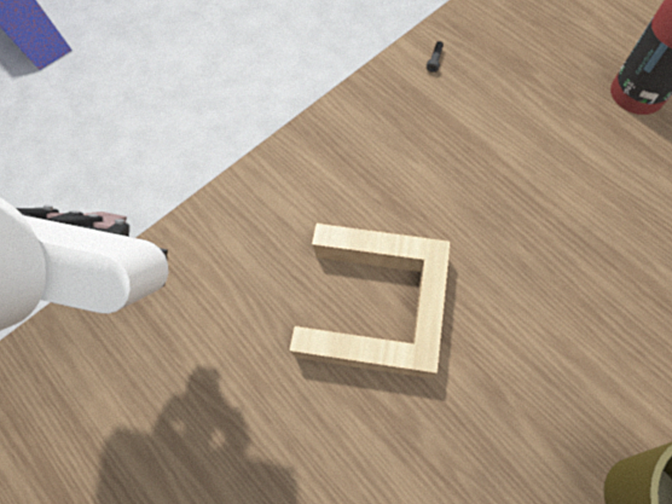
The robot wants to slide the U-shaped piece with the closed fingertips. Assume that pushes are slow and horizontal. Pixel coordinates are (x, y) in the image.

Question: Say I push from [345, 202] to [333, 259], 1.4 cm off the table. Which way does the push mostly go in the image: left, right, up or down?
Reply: down

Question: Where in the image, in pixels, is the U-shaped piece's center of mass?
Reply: [386, 301]

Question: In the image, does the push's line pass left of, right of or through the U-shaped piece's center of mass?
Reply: Left of it

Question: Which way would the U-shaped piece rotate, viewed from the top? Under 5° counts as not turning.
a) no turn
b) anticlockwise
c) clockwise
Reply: b
